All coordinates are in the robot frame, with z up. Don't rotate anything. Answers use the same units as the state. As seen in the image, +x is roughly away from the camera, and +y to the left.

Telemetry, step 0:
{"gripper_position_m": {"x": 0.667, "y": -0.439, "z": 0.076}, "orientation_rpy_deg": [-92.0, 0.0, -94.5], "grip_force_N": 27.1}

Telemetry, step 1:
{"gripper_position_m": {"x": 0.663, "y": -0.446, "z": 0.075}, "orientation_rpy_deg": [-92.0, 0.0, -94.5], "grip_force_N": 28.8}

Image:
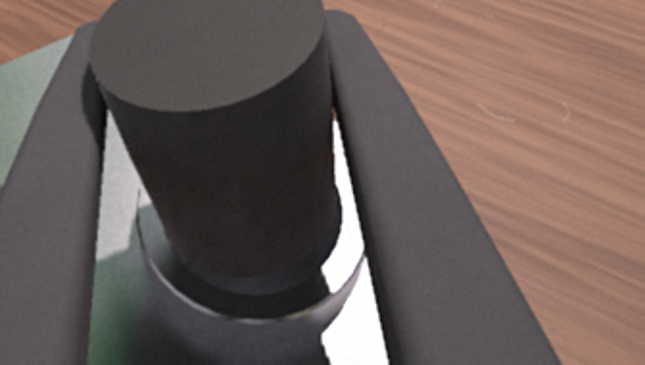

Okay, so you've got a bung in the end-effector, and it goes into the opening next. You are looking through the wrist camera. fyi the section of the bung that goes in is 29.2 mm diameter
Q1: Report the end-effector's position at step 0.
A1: {"x": 0.667, "y": -0.439, "z": 0.076}
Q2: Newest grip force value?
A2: 28.8 N
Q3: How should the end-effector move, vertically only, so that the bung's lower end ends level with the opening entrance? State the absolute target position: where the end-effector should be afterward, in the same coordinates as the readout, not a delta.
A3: {"x": 0.663, "y": -0.446, "z": 0.065}
